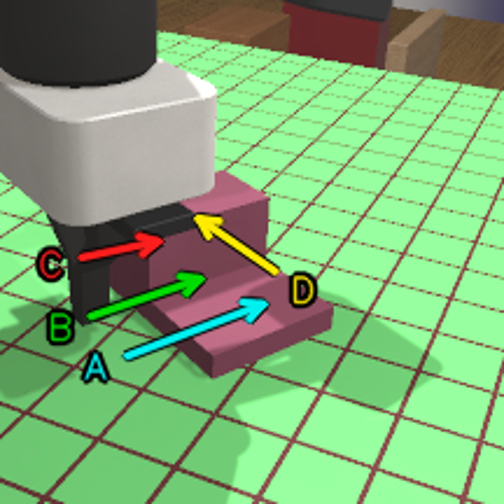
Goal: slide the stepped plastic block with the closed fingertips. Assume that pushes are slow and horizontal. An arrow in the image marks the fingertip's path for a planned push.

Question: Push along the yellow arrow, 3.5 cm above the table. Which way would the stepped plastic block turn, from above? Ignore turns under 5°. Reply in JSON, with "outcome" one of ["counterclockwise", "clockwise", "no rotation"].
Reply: {"outcome": "no rotation"}

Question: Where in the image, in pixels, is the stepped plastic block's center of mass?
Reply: (201, 260)

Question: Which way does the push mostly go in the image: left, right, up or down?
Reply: left

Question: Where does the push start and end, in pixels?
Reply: From (275, 271) to (198, 218)
